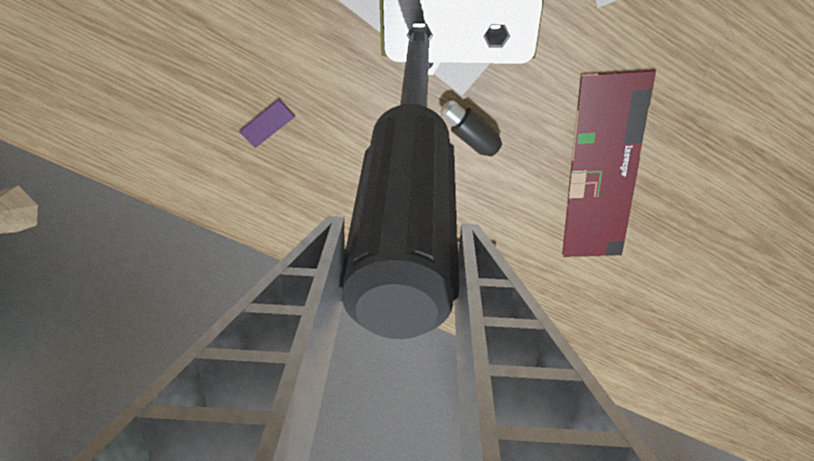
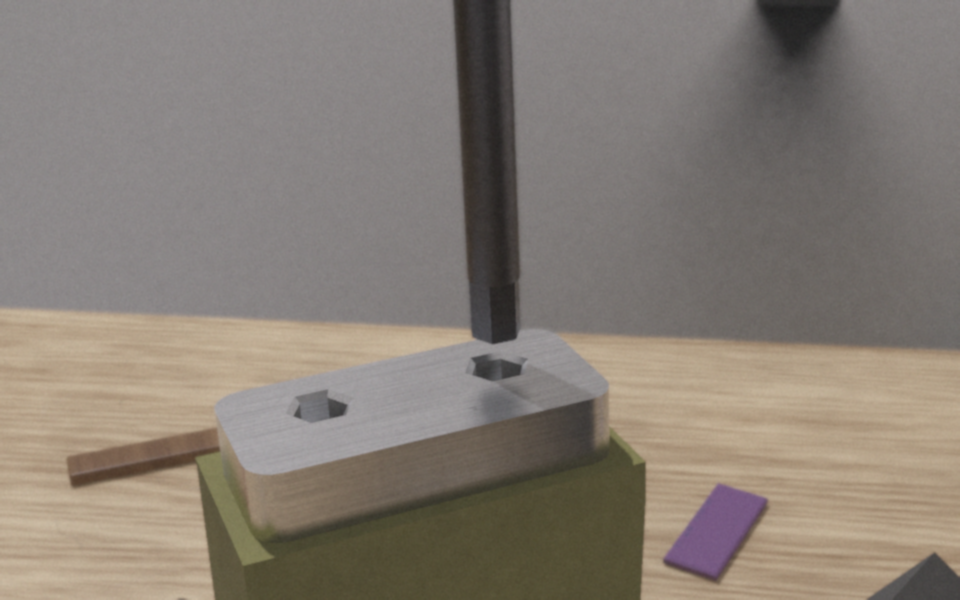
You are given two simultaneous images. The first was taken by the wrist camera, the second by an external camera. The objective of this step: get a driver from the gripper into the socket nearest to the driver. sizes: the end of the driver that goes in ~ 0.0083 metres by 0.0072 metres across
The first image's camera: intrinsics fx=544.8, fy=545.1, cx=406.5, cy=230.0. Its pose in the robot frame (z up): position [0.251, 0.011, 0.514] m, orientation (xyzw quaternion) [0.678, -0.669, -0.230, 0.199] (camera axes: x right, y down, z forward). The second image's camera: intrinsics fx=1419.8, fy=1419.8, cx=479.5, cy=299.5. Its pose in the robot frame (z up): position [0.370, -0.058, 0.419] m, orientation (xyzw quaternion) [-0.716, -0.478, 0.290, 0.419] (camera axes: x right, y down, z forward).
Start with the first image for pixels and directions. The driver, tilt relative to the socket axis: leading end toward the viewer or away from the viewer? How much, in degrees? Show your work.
Leading end at (418, 40)
50 mm back along its center line: (413, 103)
If it were straight, that would be at (414, 103)
The difference has a component of 0.2 px toward the viewer
At about 3.02 px/mm, that's 0.2 / 3.02 = 0.1 mm
Its rear end leans asin(0.1 / 50) = 0° that way
=> 0°
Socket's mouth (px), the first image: (419, 35)
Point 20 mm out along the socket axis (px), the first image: (418, 56)
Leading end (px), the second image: (496, 334)
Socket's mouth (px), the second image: (496, 365)
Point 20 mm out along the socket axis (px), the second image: (491, 248)
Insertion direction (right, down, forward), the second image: [0.05, 0.91, 0.41]
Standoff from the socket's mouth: 5.4 mm
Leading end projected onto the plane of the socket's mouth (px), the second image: (497, 365)
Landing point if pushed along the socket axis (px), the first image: (419, 35)
